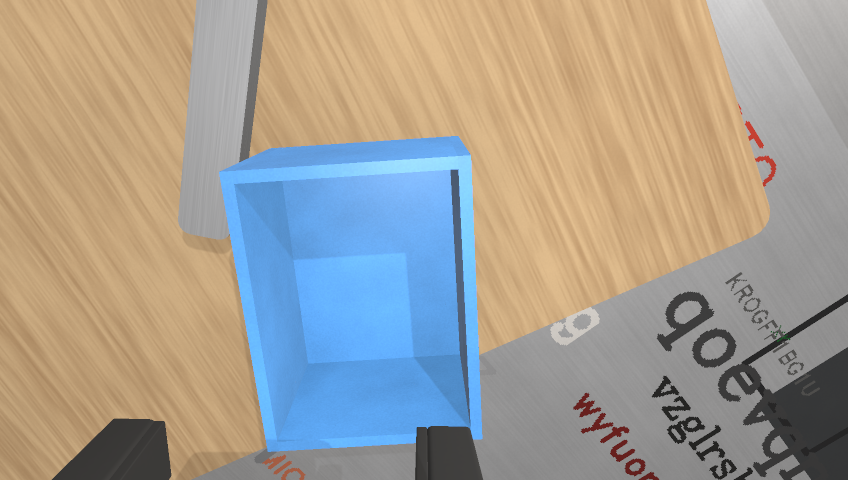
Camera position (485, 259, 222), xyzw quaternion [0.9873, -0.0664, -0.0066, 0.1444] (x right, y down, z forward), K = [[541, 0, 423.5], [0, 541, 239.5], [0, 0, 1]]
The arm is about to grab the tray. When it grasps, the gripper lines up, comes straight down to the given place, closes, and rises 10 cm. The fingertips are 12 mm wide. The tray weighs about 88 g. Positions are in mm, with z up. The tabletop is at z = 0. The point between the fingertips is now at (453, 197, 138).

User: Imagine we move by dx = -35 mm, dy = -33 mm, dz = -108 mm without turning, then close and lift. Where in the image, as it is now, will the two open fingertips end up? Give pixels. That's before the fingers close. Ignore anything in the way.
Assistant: (227, 348) and (342, 351)

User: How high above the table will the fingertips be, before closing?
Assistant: 30 mm

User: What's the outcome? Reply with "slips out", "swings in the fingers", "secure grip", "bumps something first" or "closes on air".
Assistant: secure grip

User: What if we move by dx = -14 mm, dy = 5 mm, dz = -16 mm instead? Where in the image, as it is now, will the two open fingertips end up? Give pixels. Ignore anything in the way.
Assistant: (131, 385) and (347, 390)

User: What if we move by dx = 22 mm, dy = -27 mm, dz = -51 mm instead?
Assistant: (349, 401) and (506, 405)
